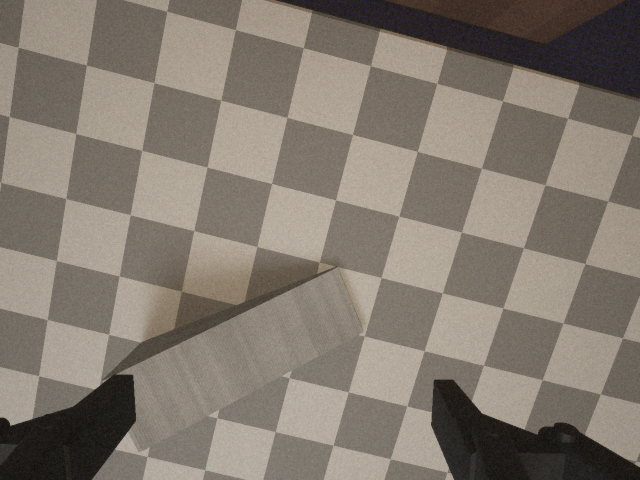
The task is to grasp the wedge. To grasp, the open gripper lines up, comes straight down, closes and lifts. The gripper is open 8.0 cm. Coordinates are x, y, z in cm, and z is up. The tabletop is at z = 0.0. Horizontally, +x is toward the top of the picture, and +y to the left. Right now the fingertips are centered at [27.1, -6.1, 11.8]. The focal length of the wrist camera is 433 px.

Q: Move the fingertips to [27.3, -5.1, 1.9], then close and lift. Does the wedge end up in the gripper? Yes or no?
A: No

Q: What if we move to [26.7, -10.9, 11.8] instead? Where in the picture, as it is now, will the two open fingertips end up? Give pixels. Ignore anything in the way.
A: [315, 412] and [612, 417]

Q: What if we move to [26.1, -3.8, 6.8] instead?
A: [133, 353] and [339, 356]

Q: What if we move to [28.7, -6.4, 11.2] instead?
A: [151, 330] and [440, 335]

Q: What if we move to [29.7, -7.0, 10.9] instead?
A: [176, 295] and [462, 299]

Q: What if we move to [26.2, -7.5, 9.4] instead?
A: [212, 382] and [456, 386]

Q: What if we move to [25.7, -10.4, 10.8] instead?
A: [299, 421] and [569, 426]

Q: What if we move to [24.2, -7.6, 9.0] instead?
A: [220, 433] and [453, 436]
